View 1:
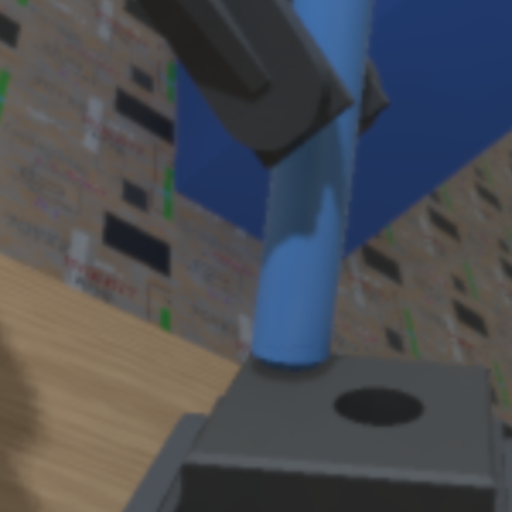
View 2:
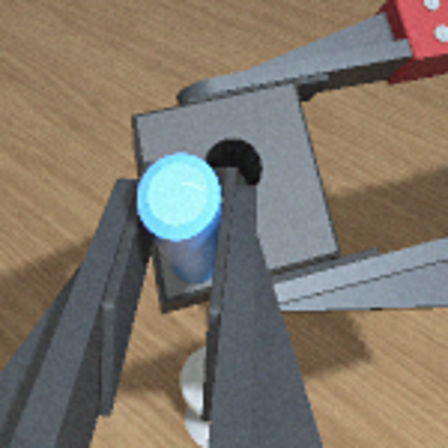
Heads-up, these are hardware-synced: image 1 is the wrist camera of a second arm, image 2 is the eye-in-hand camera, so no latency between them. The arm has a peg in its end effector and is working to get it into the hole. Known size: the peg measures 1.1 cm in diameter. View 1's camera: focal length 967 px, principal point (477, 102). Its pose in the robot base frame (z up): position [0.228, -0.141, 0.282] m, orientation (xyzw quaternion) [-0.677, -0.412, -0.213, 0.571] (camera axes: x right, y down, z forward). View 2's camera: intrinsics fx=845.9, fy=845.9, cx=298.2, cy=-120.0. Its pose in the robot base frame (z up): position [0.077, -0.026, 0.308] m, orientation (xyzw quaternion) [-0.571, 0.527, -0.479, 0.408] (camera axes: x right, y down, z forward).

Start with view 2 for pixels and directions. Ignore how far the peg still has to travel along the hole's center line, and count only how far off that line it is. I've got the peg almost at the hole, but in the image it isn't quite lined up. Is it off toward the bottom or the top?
bottom
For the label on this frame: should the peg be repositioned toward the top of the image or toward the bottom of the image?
Top
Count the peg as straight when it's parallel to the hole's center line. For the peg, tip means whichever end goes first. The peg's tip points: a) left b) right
b
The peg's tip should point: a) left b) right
a
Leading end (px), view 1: (289, 362)
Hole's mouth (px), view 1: (379, 406)
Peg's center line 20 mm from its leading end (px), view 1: (306, 220)
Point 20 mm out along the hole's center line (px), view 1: (391, 256)
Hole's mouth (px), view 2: (232, 168)
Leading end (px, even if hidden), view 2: (197, 252)
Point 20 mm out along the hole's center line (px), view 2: (242, 144)
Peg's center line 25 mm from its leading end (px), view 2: (190, 230)
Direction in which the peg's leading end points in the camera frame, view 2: [-0.05, 0.52, 0.85]
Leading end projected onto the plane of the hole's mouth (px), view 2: (197, 253)
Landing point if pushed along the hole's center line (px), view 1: (288, 368)
